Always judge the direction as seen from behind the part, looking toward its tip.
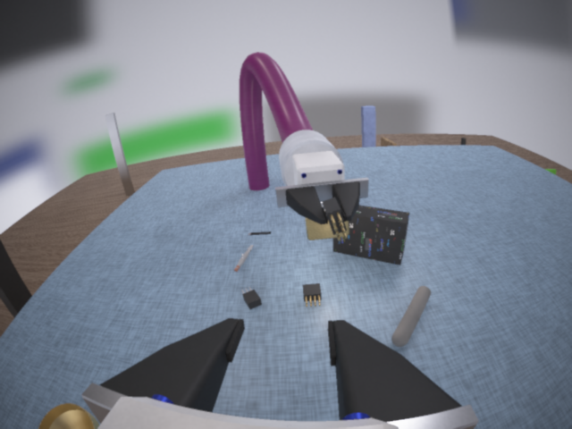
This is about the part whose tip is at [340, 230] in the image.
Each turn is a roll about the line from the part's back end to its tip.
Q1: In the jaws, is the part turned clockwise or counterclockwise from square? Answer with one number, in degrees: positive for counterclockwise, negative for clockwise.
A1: -15

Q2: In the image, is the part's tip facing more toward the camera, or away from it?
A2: toward

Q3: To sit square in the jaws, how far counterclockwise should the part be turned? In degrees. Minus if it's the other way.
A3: 15
